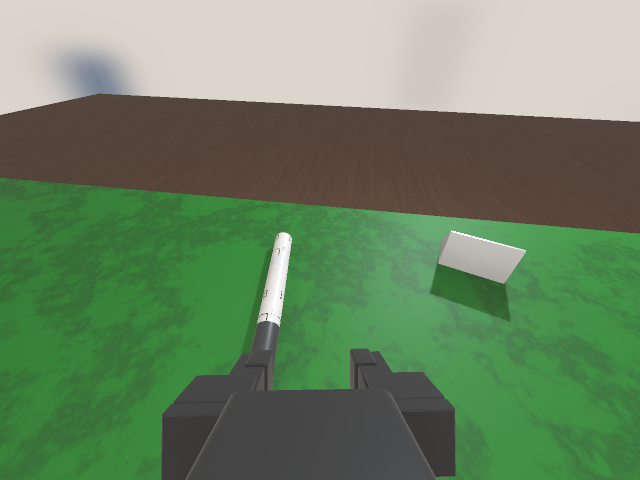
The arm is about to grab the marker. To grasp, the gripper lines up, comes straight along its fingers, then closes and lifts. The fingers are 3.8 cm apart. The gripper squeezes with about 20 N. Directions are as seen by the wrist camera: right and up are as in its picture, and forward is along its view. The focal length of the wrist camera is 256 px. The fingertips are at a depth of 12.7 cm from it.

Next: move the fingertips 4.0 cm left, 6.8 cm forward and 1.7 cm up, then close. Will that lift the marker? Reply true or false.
true

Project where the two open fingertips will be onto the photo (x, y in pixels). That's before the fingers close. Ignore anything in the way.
(236, 301) and (287, 300)

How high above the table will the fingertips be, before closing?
0.9 cm
